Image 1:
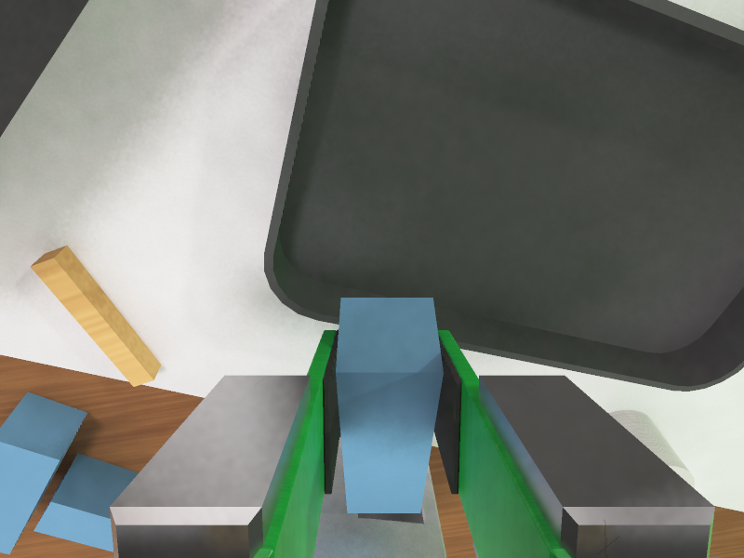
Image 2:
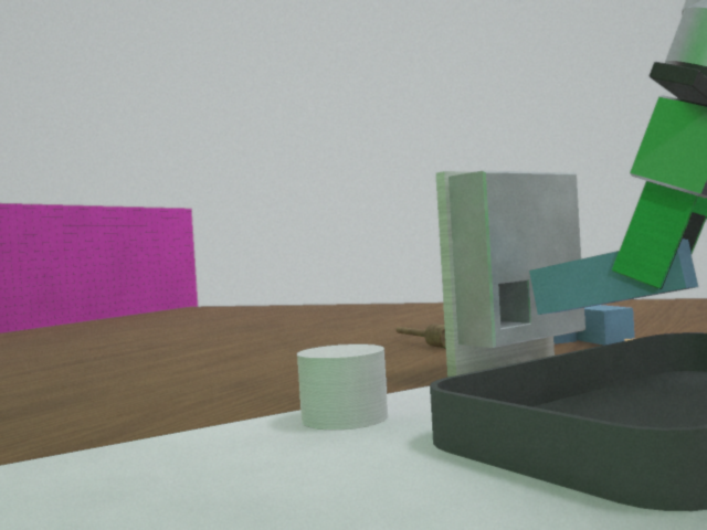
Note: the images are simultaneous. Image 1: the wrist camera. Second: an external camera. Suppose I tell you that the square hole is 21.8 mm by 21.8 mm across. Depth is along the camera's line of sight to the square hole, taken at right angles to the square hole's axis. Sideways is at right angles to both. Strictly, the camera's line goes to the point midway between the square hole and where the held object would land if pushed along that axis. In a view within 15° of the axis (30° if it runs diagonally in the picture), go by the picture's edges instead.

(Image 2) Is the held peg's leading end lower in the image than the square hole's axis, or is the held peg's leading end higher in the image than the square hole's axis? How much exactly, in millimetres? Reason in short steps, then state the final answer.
Tip at (542, 292), square hole at (515, 303)
Gap along the axis ≈ 12.7 mm
Pushed straight in, it lands at (522, 291)
Its miss has a component of 12.1 px up in the image
Scale that way ≈ 2.0 px/mm
Offset = 12.1 / 2.0 = 6.0 mm
So: 6.0 mm higher

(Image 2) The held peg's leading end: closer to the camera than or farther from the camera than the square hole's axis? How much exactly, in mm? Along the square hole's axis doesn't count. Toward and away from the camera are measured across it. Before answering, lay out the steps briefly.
Image 2: tip at (542, 292), square hole at (515, 303)
Image 1: tip at (383, 477), square hole at (388, 488)
Let g be the gap along the axis, d the offset away from image 2's camera, and s the offset downward in image 2
s ≈ -6.0 mm
In image 2 it looks 13.0 mm out along the axis: 0.76 g + 0.65 d + 0.01 s = 13.0
In image 1 it looks -2.8 mm across the axis (right is positive): -0.94 d - 0.34 s = -2.8
Solving: g = 12.8 mm, d = 5.1 mm
So: 5.1 mm farther

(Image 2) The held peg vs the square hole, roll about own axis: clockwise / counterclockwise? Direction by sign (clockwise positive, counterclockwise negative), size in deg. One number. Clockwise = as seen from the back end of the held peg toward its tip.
2

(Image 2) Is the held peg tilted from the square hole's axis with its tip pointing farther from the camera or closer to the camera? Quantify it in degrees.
14° closer

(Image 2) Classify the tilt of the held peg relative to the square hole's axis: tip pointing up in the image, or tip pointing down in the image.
Down
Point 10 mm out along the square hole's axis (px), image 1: (396, 469)
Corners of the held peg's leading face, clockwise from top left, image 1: (349, 445), (415, 445), (420, 513), (347, 513)
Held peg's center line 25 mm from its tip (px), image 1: (384, 434)
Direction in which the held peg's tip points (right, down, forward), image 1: [0.00, 0.75, 0.66]
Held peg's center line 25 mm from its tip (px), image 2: (592, 282)
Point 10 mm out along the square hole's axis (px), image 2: (531, 304)
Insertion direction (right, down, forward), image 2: [-0.60, 0.02, 0.80]
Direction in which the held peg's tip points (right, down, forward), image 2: [-0.76, 0.21, 0.61]
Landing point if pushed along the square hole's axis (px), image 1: (372, 501)
